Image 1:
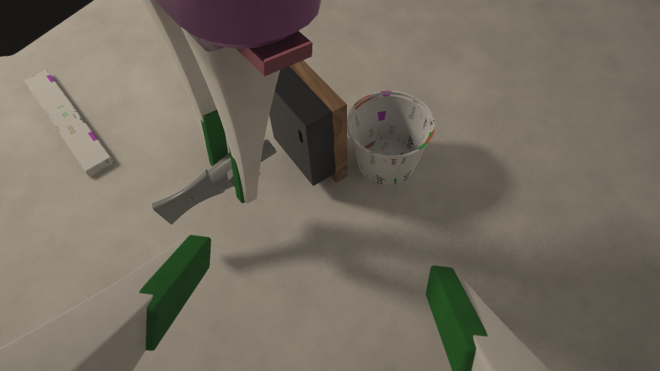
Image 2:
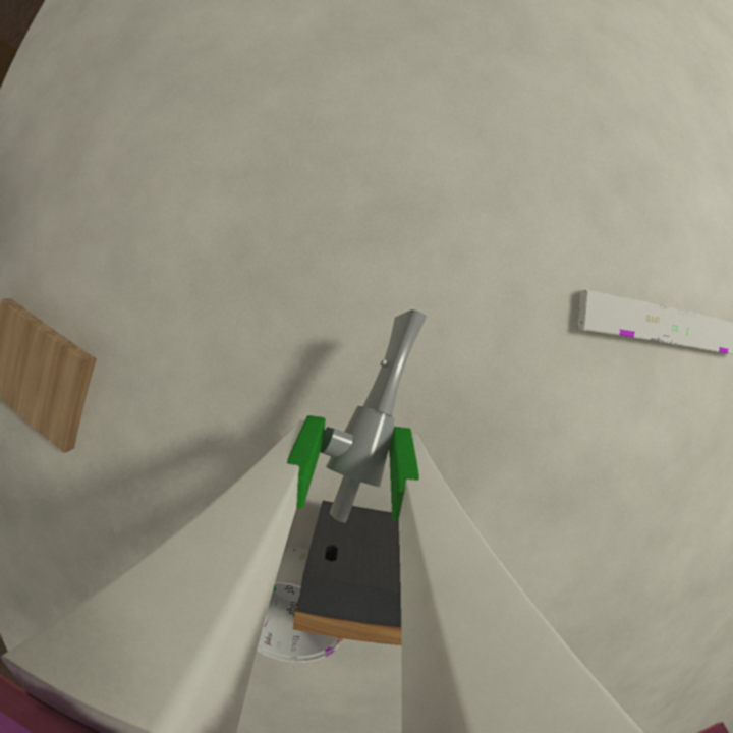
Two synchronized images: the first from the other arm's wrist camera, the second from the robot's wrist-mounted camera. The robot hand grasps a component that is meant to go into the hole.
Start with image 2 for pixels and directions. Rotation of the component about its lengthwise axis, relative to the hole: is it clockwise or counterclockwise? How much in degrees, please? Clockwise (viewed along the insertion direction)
Counterclockwise, 17°
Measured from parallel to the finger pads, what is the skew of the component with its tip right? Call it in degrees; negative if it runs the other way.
-13
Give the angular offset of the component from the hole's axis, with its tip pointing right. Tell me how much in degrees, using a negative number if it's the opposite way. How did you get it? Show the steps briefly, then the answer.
Tip at (337, 517)
50 mm back along its center line: (391, 371)
If it were straight, that would be at (367, 361)
The difference has a component of 26.7 px right
At about 3.31 px/mm, that's 26.7 / 3.31 = 8.1 mm
Its back end leans asin(8.1 / 50) = 9° that way, so its tip points left
Answer: -9
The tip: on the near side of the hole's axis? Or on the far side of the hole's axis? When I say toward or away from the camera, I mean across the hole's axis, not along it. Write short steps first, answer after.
Image 2: tip at (337, 517), hole at (331, 552)
Image 1: tip at (272, 145), hole at (300, 136)
Let g be the gap along the axis, d the offset away from image 2's camera, and s the offset to the right in image 2
s ≈ -0.2 mm
In image 2 it looks 11.3 mm out along the axis: 0.82 g + 0.57 d = 11.3
In image 1 it looks -3.0 mm across the axis (down is positive): 0.6 d - 0.8 s = -3.0
Solving: g = 17.4 mm, d = -5.3 mm
Answer: Near side
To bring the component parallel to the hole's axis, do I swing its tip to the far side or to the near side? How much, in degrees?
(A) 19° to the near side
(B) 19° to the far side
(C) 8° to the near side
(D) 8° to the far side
B
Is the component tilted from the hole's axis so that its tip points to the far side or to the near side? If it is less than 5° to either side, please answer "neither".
Near side
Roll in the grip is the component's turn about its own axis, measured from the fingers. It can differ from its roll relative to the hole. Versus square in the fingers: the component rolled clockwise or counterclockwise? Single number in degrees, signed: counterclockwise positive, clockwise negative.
20
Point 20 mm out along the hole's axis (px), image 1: (268, 153)
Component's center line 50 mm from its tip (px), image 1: (192, 195)
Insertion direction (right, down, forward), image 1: [0.83, -0.48, 0.29]
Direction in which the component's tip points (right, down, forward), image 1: [0.85, -0.52, -0.08]
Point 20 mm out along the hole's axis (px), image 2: (340, 503)
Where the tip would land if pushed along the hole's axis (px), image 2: (329, 560)
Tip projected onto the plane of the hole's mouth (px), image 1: (299, 130)
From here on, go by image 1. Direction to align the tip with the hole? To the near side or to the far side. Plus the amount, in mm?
Far side, 4.3 mm
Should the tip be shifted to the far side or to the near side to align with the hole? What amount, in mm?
Far side, 4.3 mm
